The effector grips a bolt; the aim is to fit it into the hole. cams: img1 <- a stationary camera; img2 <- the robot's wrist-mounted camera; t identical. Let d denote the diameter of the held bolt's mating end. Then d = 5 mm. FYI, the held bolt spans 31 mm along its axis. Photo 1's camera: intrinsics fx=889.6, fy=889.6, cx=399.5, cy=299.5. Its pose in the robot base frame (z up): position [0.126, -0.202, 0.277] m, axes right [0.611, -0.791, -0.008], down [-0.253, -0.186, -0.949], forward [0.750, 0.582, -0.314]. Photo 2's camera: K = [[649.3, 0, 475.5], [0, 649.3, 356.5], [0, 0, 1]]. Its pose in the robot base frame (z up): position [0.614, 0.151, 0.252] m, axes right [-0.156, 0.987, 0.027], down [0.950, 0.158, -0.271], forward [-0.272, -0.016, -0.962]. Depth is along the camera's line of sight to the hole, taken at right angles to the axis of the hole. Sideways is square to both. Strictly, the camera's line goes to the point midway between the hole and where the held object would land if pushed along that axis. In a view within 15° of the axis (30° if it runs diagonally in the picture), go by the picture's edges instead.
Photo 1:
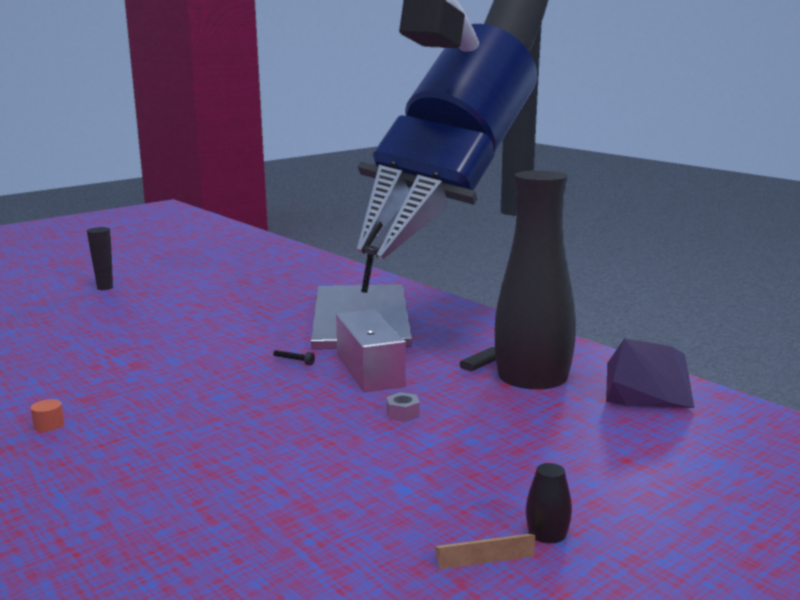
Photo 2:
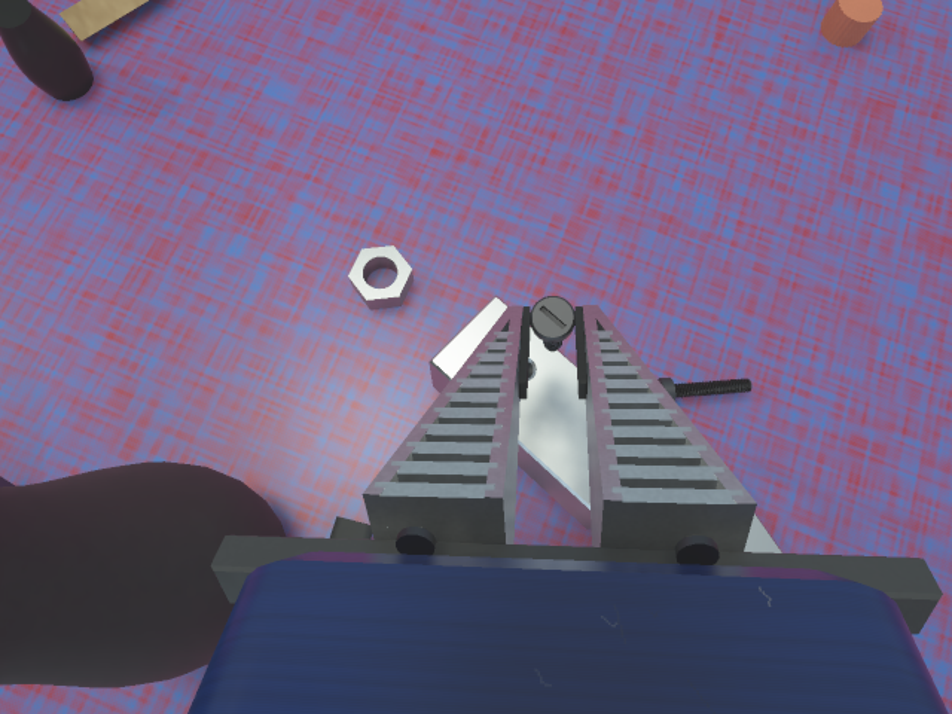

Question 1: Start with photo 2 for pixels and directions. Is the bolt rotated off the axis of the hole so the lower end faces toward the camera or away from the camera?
away
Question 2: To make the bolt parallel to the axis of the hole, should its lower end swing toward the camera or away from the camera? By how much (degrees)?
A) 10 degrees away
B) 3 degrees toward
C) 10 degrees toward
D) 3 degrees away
C
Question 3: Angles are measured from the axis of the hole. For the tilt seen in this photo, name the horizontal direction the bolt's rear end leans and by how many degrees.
Left, 4°
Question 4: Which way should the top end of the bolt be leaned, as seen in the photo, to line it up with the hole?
Right
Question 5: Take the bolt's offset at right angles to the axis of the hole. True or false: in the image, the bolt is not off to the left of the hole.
True
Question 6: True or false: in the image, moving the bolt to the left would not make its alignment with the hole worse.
True
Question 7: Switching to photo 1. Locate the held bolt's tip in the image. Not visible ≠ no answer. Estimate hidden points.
(364, 292)
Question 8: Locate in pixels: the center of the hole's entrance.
(370, 332)
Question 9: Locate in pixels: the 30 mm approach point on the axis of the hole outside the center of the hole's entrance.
(369, 290)
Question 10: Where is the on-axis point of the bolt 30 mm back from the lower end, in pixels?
(371, 249)
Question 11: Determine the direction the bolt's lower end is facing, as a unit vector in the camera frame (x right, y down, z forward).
[-0.18, 0.95, 0.27]
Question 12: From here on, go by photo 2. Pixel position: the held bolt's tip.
(552, 342)
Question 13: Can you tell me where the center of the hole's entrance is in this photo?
(523, 369)
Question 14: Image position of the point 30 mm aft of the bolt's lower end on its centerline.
(552, 318)
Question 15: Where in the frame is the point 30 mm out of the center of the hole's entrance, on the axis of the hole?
(535, 339)
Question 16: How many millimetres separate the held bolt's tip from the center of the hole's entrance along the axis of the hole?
28.4 mm
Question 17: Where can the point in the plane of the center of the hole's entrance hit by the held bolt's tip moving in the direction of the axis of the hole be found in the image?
(539, 370)
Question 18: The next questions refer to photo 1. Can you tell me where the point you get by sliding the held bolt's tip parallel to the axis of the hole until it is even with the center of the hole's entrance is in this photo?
(365, 331)
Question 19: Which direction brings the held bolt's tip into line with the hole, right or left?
right
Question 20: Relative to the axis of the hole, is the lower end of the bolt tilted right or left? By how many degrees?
left, 11 degrees
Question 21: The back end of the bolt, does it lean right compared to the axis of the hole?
yes
